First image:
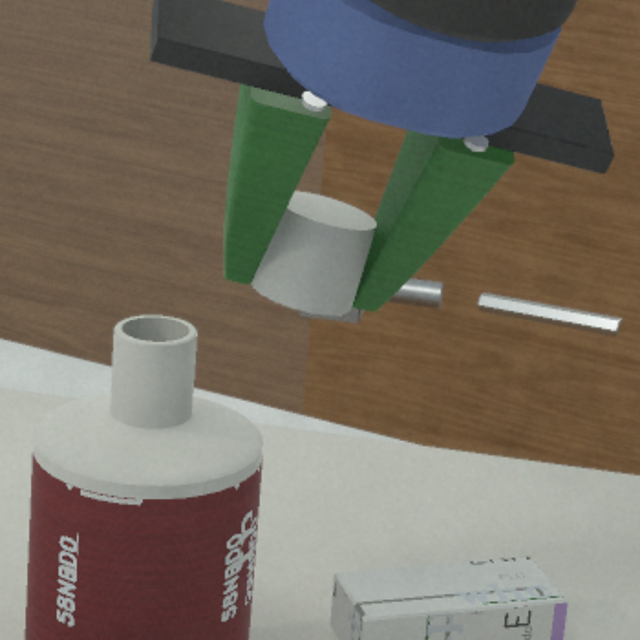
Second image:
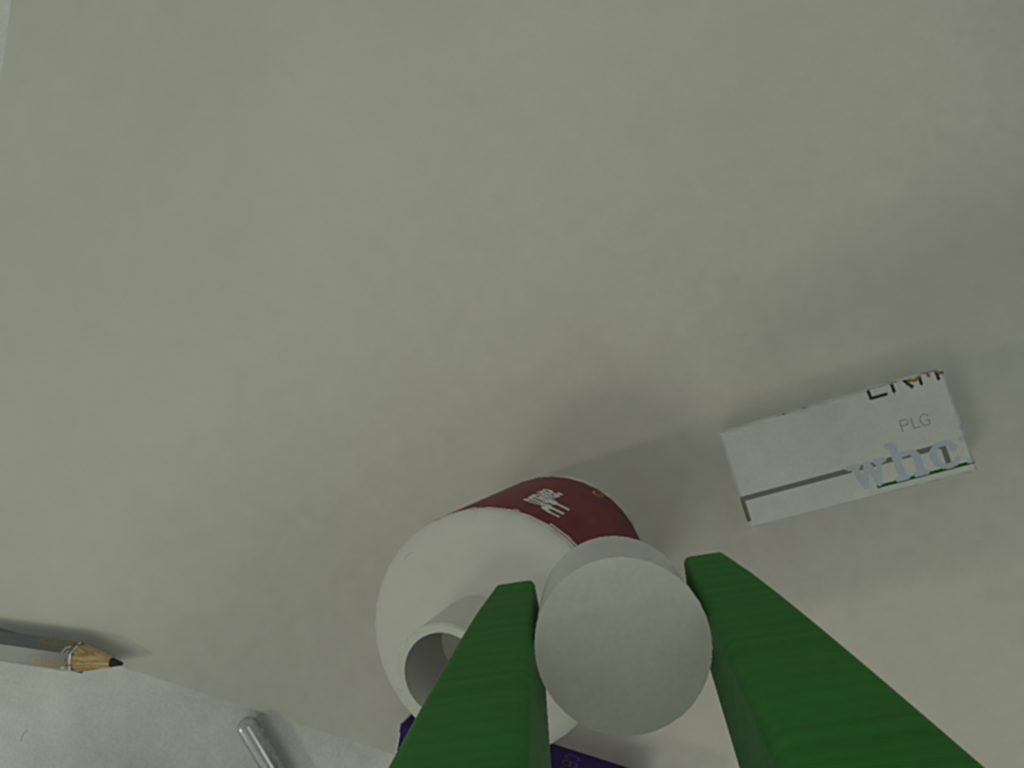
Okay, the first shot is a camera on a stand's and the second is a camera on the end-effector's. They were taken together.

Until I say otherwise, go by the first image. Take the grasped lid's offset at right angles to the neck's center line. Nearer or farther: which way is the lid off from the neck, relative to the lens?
Farther

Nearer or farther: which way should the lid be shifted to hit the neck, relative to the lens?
Nearer

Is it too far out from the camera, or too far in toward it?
Too far out from the camera, 13.4 mm.

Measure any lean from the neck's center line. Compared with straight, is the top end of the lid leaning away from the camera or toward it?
Away

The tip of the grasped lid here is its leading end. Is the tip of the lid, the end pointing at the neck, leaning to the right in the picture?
No

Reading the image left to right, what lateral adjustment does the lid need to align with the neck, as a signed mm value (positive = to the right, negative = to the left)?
-30.2 mm
